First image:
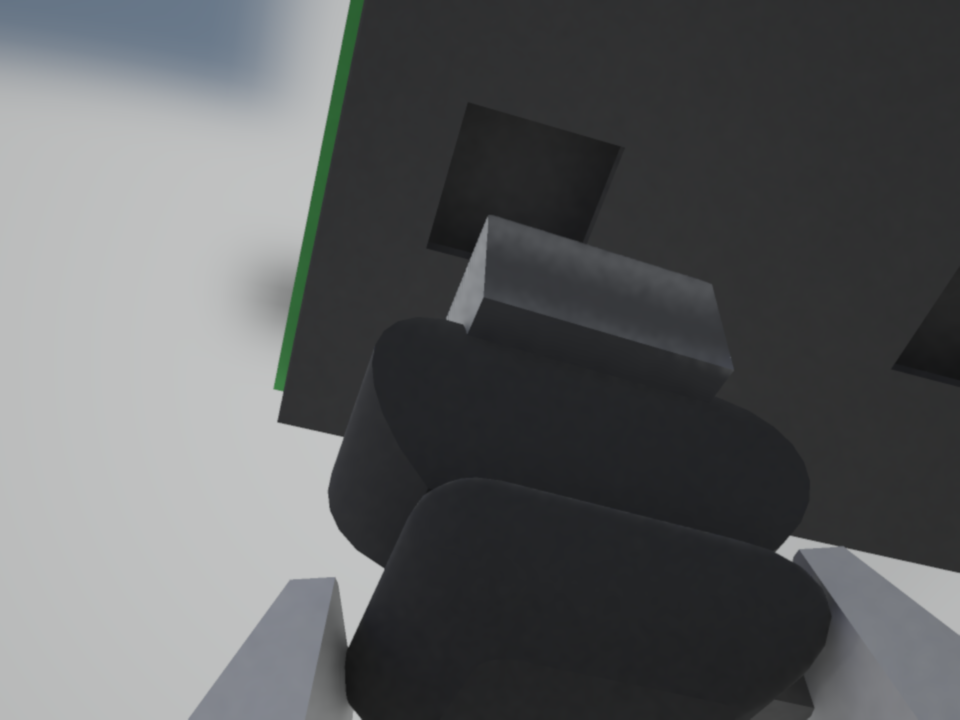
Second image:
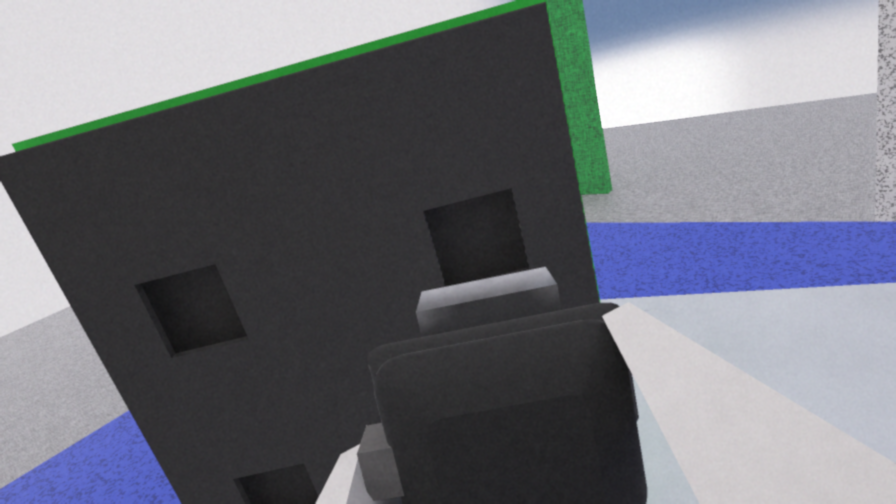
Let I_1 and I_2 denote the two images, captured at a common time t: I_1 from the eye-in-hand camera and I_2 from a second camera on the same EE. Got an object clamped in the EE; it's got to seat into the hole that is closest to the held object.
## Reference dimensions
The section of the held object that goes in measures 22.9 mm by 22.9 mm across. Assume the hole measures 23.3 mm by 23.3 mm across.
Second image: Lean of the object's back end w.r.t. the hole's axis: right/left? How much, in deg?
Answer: 0 degrees

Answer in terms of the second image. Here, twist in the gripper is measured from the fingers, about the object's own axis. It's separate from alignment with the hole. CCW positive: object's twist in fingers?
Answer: -20°

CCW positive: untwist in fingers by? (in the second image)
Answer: +20°

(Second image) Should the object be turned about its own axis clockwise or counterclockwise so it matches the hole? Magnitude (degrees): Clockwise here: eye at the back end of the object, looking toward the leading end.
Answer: counterclockwise, 2 degrees

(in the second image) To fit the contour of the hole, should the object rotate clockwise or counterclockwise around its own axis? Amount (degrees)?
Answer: counterclockwise, 2 degrees

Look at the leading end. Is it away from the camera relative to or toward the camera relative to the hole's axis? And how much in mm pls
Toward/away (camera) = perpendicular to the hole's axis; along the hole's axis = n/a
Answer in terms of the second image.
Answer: away, 4.1 mm

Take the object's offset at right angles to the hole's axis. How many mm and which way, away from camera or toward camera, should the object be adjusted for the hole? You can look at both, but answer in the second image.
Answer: 4.1 mm toward the camera.

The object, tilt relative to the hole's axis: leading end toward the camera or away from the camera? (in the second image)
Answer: away

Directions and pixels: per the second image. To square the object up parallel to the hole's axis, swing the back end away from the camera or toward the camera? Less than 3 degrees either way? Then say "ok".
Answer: away
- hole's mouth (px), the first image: (522, 199)
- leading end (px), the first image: (557, 329)
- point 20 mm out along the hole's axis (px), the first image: (529, 262)
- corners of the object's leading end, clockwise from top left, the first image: (492, 214), (701, 280), (609, 423), (427, 373)
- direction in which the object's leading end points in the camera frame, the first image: [0.04, -0.67, 0.74]
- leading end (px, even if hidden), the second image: (494, 335)
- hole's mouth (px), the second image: (477, 241)
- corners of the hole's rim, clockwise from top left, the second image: (422, 210), (511, 188), (530, 270), (445, 291)
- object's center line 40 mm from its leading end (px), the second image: (515, 458)
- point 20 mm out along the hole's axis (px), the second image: (483, 270)
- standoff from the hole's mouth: 42.8 mm
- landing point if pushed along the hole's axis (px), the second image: (479, 256)
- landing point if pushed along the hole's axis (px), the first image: (533, 175)

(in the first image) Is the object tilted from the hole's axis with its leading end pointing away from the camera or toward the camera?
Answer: toward

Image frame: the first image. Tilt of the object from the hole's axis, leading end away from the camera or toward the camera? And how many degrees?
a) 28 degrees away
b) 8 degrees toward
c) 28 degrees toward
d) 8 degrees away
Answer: b
